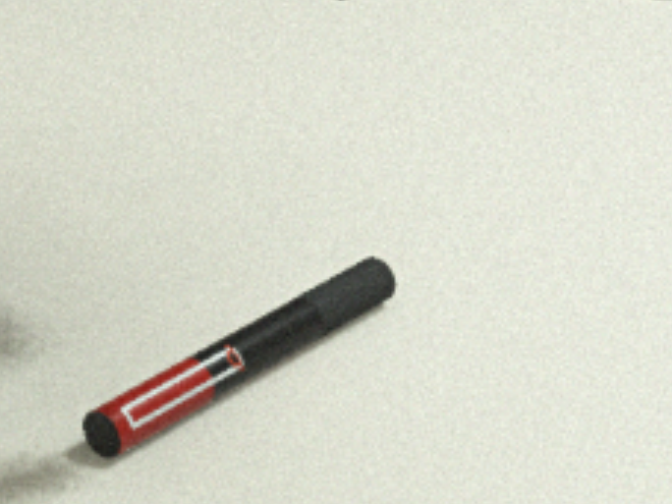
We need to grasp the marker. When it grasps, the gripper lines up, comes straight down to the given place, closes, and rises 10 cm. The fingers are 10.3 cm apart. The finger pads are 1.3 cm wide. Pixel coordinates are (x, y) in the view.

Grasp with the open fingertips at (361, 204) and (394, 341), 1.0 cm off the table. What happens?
It slips out as the fingers close.
